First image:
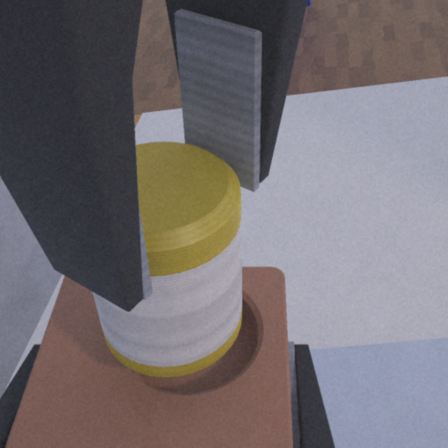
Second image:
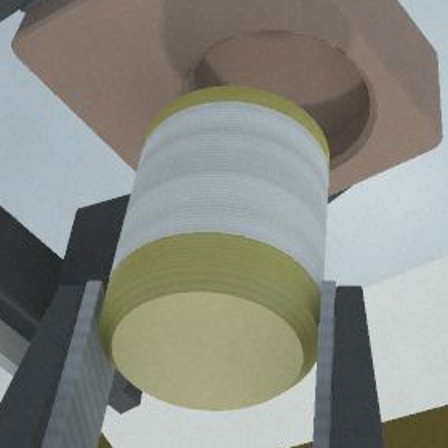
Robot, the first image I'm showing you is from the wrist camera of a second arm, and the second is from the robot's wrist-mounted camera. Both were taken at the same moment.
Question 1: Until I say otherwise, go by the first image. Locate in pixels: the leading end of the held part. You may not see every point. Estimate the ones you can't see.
[174, 322]
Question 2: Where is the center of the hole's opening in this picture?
[192, 330]
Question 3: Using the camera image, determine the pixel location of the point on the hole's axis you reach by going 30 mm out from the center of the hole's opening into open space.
[180, 228]
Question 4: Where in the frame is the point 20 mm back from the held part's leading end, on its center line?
[165, 252]
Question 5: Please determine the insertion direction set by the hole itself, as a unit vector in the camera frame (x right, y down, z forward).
[0.00, 0.77, 0.64]
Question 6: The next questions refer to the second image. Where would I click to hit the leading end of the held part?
[238, 146]
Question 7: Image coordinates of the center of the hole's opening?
[278, 108]
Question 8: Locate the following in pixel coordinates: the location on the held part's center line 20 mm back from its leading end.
[223, 252]
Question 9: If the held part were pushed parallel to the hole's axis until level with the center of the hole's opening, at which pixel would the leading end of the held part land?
[245, 109]
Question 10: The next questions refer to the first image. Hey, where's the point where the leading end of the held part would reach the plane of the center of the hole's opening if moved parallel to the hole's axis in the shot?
[178, 347]
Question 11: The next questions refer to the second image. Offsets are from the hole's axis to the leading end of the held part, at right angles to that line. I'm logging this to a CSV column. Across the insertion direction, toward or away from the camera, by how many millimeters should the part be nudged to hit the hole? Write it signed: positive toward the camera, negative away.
1.0
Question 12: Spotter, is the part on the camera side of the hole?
No
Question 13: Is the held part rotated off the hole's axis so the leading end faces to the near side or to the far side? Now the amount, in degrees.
0 degrees
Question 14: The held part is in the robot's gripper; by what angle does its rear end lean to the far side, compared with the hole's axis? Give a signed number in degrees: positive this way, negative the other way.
0
